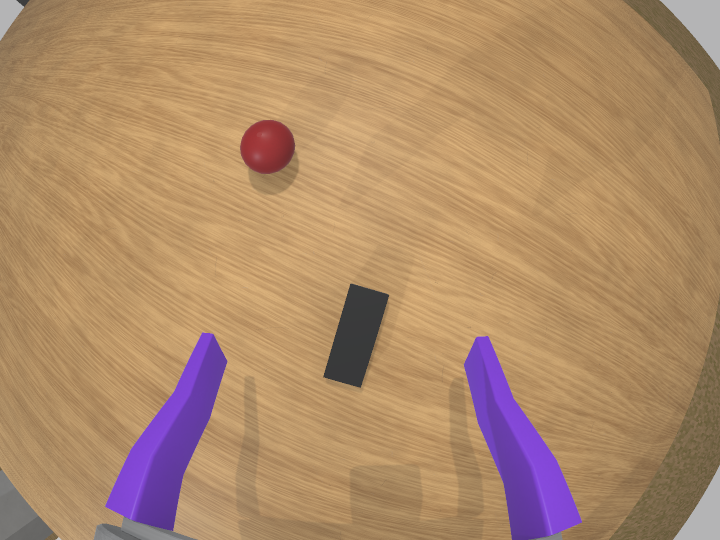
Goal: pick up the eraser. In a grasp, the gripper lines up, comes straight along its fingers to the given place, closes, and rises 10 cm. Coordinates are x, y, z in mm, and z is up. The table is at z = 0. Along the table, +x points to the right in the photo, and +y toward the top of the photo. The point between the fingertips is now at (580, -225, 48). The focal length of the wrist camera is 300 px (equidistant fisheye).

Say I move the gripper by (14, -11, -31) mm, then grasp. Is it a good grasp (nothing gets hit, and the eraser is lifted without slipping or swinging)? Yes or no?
Yes

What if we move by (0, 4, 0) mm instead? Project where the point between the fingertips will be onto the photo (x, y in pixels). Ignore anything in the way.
(342, 345)

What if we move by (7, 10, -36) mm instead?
(359, 319)

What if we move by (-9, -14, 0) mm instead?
(322, 386)

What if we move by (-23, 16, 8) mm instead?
(281, 319)

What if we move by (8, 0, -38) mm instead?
(360, 337)

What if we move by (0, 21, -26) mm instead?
(345, 299)
